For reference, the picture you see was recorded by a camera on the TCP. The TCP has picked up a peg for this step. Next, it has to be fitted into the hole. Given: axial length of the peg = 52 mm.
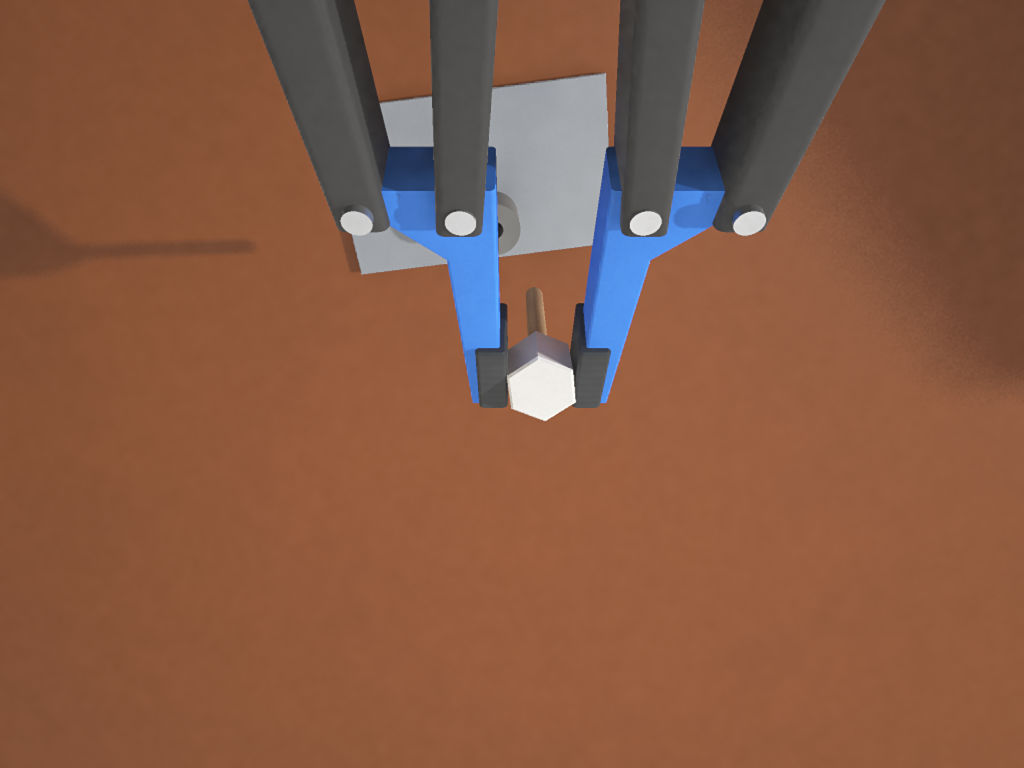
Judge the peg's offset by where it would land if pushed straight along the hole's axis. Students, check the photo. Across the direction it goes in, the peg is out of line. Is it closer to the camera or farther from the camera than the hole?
Farther
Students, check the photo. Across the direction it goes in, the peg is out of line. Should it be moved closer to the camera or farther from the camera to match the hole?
Closer
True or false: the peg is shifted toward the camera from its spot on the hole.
False
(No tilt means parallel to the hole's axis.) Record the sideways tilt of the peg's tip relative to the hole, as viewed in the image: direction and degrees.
Right, 2°
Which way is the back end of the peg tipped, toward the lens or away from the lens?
Toward the lens
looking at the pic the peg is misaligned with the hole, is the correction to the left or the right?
to the left
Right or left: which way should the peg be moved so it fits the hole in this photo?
left
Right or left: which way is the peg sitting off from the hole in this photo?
right
